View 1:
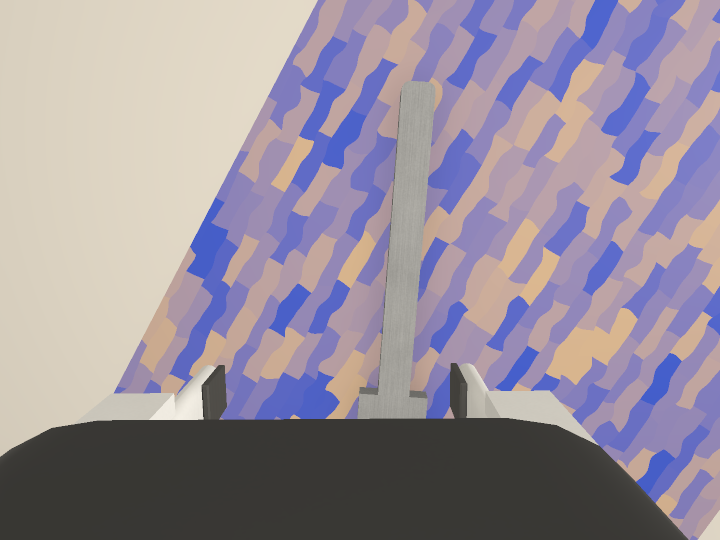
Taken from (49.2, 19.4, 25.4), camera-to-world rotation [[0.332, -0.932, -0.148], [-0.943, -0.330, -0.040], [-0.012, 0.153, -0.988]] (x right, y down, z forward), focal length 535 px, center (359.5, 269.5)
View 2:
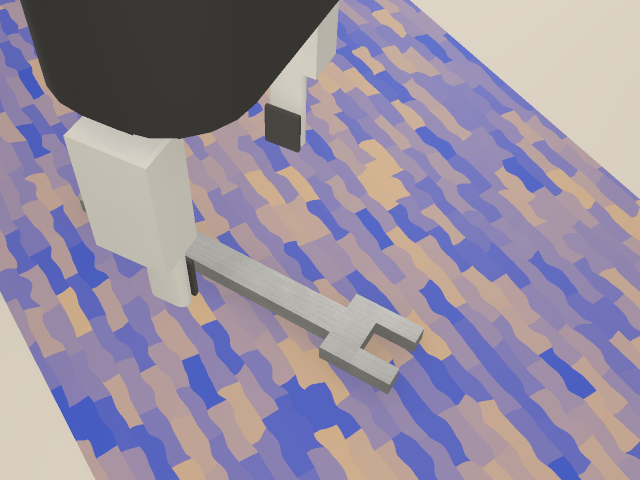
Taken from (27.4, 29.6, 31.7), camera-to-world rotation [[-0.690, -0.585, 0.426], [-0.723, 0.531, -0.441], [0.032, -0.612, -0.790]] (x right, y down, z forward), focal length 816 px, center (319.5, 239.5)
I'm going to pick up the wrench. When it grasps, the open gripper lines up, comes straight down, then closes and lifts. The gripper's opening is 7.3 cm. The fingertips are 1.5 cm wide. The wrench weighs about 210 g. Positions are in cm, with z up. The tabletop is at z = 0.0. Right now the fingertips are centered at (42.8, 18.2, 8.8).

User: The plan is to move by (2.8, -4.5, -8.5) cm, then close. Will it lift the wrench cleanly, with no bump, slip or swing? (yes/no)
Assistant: yes

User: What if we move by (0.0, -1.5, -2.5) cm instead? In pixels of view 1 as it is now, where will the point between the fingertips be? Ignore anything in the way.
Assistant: (379, 373)

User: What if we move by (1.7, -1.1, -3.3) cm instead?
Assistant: (385, 322)

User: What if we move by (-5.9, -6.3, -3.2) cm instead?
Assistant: (440, 537)

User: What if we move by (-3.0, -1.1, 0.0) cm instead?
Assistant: (340, 476)

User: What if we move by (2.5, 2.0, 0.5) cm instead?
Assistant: (303, 296)

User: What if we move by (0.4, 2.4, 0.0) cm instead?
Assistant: (270, 350)

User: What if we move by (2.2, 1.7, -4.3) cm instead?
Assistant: (322, 282)

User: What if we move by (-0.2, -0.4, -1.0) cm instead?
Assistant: (347, 383)
